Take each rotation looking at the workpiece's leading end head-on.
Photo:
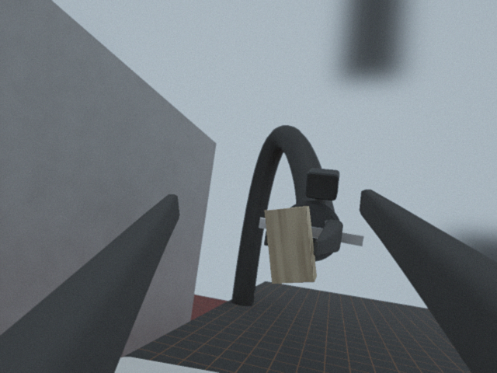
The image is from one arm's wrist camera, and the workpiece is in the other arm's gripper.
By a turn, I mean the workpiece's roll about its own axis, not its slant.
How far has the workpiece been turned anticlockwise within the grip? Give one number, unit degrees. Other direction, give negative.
15
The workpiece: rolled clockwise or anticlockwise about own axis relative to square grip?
Anticlockwise
